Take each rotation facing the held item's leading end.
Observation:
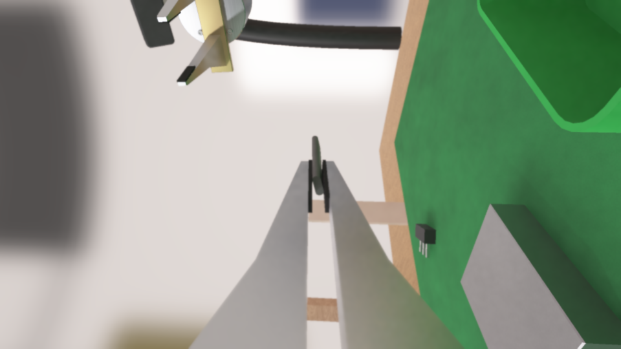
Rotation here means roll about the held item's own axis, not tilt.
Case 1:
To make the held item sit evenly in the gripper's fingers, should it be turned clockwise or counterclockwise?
Counterclockwise
